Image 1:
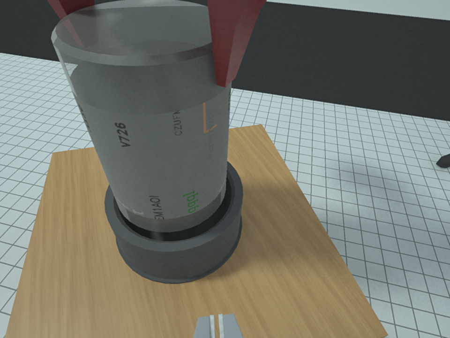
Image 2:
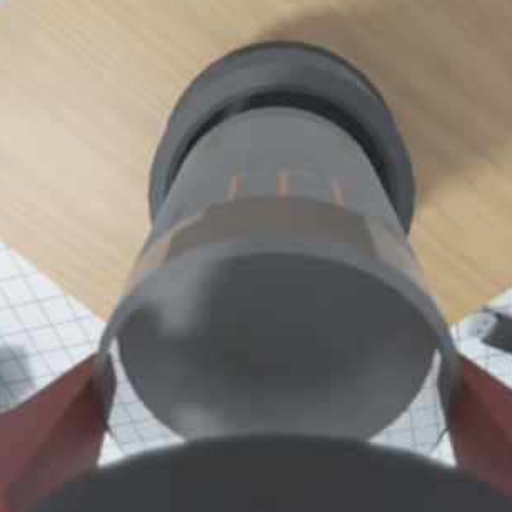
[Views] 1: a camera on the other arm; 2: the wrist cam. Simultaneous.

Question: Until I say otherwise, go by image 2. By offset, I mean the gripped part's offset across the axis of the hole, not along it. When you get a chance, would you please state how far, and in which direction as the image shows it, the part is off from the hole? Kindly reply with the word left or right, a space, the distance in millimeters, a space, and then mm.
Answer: left 1 mm
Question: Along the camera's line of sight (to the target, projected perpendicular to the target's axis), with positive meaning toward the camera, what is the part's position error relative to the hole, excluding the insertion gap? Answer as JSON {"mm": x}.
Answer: {"mm": -1}
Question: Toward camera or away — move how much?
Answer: 1 mm toward the camera.
